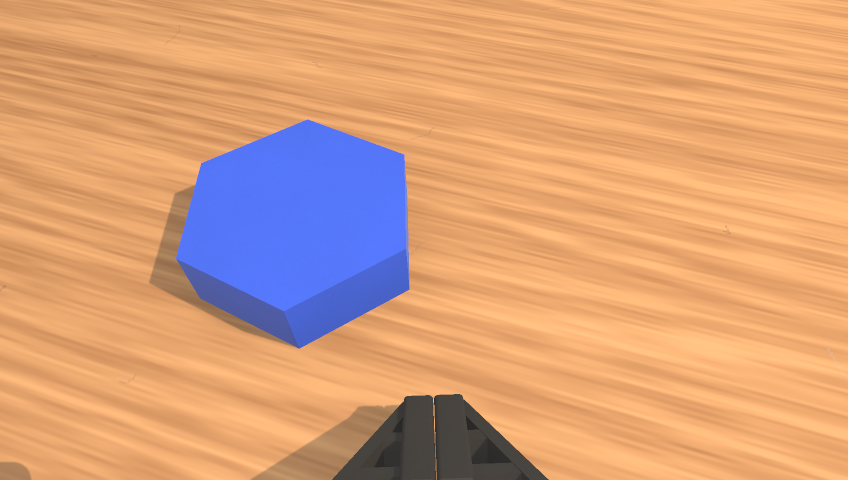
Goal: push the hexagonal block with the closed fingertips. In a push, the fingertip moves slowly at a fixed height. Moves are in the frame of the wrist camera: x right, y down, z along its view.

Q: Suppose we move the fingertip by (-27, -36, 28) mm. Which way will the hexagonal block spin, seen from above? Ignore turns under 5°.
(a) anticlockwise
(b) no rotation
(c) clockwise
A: b
